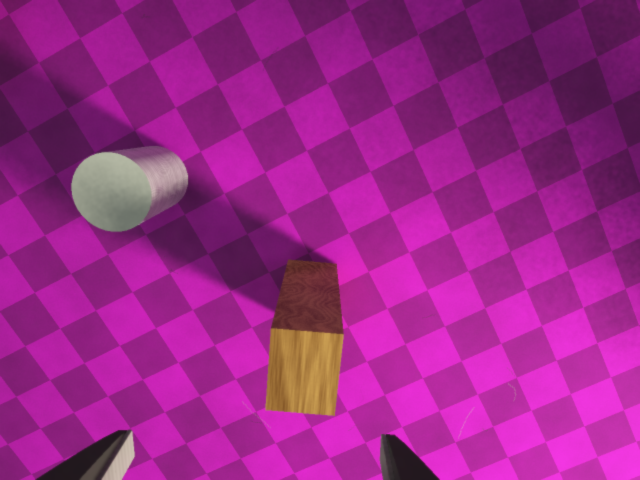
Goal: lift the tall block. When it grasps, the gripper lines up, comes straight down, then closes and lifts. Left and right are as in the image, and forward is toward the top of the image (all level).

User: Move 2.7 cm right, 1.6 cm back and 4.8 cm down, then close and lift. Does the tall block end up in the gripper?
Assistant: Yes
